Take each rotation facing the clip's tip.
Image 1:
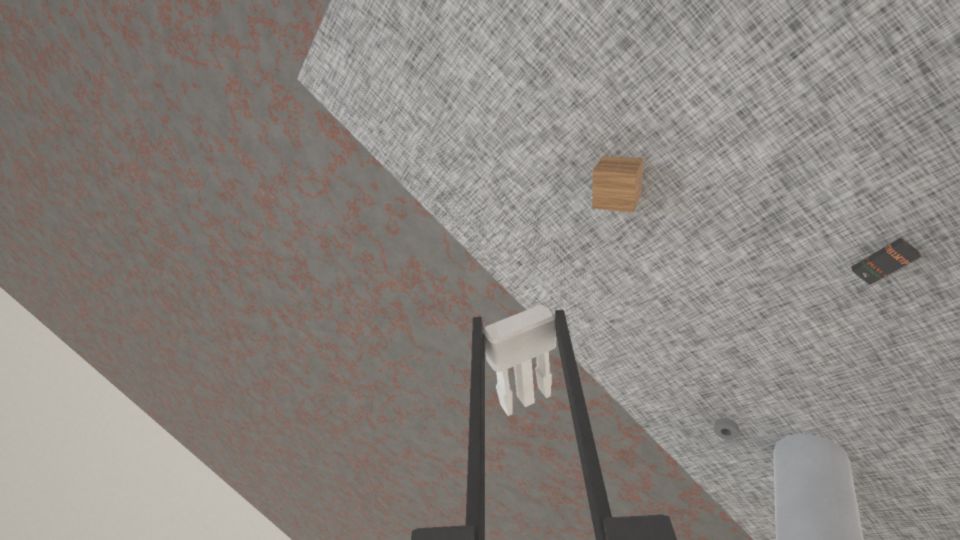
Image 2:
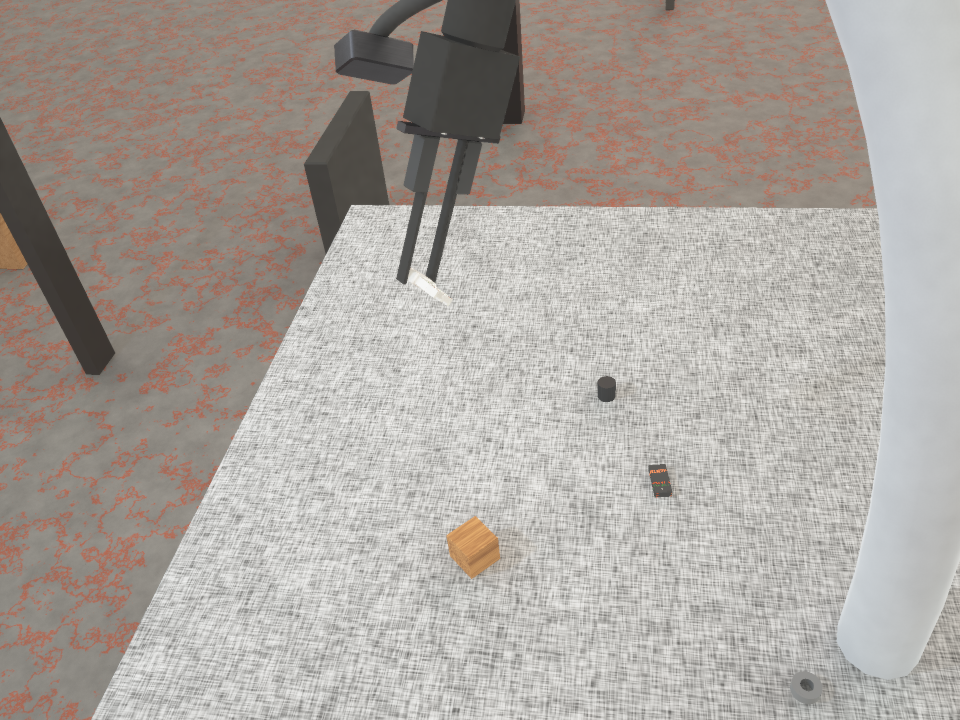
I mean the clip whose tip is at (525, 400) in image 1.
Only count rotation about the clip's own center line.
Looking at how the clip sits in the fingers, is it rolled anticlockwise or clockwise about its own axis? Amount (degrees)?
25.3° clockwise
